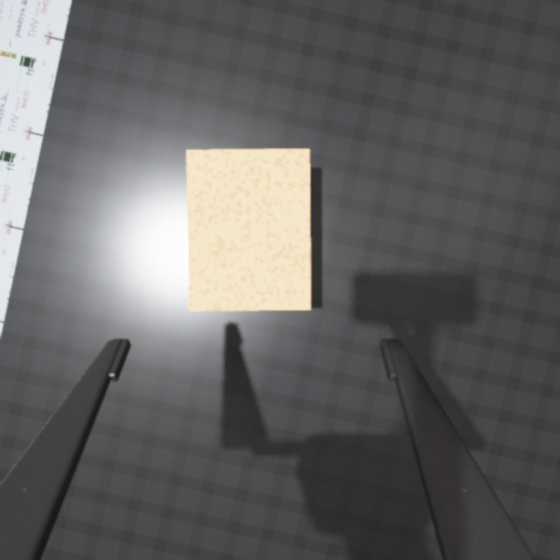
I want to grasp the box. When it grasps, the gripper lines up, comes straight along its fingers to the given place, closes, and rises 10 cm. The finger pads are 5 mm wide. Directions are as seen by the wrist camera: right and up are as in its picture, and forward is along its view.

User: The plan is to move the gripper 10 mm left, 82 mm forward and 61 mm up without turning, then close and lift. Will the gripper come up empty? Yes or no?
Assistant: No
